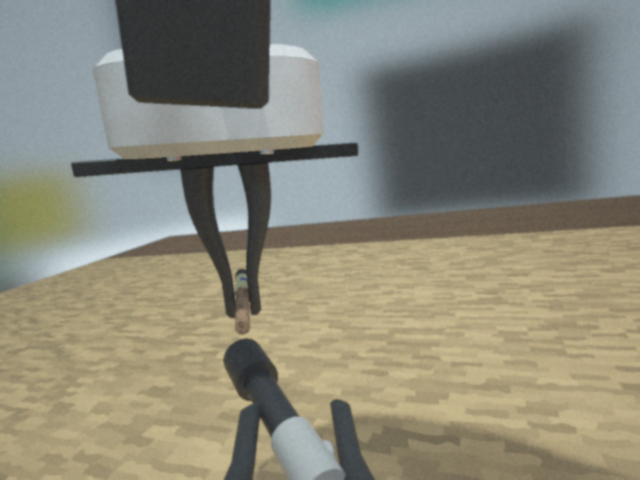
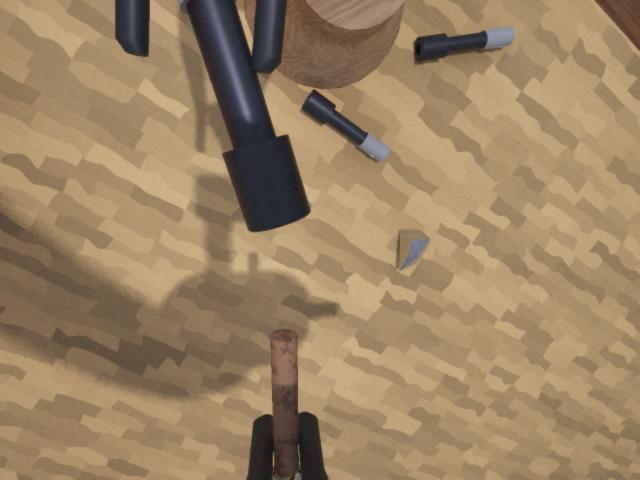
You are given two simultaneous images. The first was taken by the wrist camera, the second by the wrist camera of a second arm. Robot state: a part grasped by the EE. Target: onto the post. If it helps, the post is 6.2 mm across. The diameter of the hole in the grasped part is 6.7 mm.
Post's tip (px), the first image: [242, 327]
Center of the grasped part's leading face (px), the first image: [242, 356]
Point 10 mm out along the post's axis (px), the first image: [242, 340]
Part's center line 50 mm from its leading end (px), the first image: [306, 462]
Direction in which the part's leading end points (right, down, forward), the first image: [-0.46, -0.21, 0.86]
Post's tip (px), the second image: [283, 335]
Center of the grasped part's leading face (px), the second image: [280, 221]
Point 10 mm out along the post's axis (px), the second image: [283, 294]
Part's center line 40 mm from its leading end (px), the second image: [212, 10]
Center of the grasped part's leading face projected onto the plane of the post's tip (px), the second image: [282, 342]
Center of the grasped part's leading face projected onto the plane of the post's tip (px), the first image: [242, 320]
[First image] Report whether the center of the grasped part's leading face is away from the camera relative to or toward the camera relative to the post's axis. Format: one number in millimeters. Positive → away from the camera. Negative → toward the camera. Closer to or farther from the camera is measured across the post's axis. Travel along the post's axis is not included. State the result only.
-3
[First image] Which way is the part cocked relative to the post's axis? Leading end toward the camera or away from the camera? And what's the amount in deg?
Away, 1 degree
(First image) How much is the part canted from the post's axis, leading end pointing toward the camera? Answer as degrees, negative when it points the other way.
-1
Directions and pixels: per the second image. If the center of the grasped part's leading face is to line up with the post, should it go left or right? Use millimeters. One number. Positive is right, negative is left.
0
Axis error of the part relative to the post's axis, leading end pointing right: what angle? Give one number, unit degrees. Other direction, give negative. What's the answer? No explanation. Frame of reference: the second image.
16
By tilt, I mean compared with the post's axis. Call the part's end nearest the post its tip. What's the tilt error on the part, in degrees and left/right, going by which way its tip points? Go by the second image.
16° right
